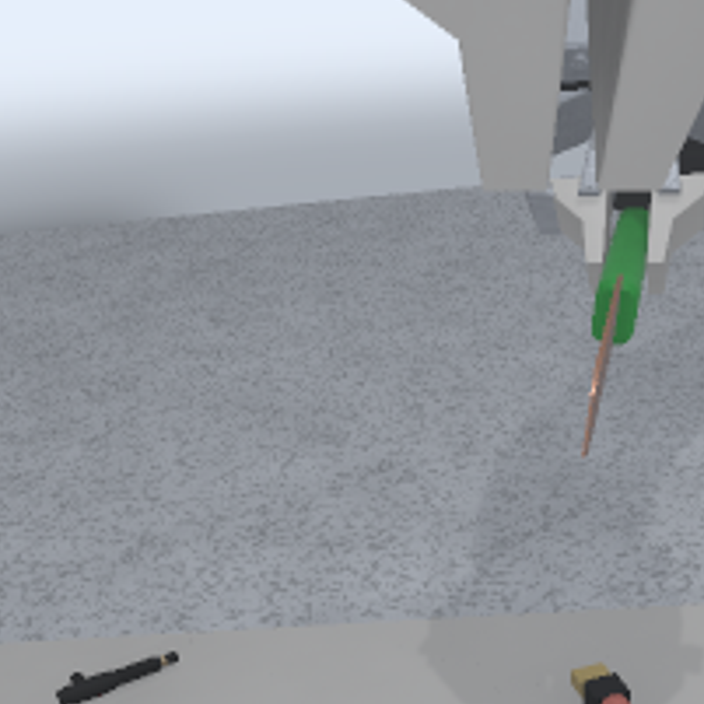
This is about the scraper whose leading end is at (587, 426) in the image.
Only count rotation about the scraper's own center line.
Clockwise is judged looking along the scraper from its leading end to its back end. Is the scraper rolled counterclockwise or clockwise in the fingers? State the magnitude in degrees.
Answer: clockwise, 7.4°
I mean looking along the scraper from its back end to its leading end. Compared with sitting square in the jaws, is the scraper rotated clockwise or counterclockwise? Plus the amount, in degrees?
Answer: counterclockwise, 7.4°
